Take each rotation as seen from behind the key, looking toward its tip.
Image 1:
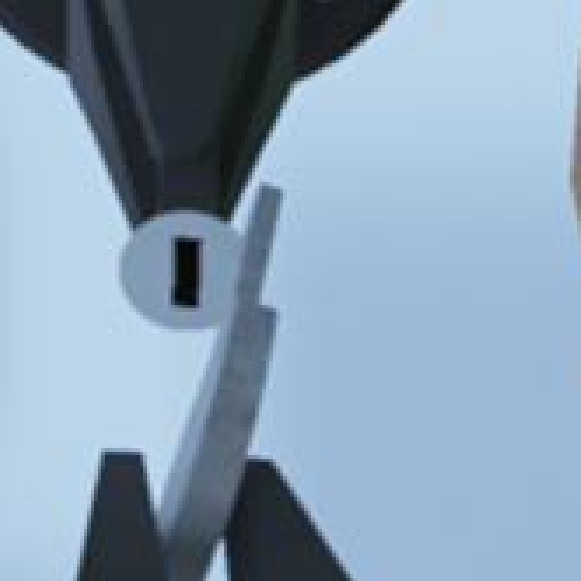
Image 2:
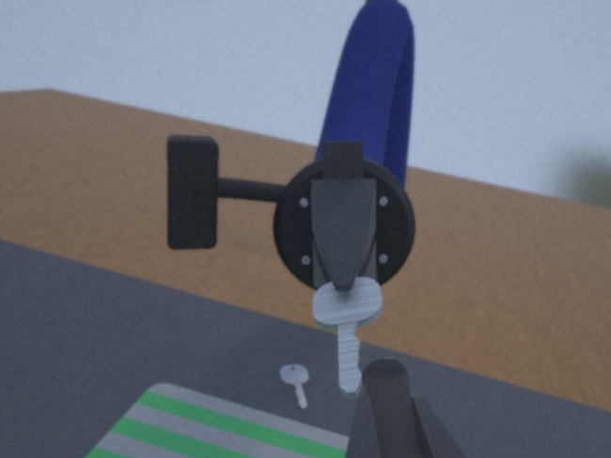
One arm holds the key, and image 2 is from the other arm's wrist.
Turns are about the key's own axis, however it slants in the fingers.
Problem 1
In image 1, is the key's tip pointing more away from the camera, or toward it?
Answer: away
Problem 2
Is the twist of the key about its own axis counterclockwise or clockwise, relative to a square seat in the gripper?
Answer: clockwise
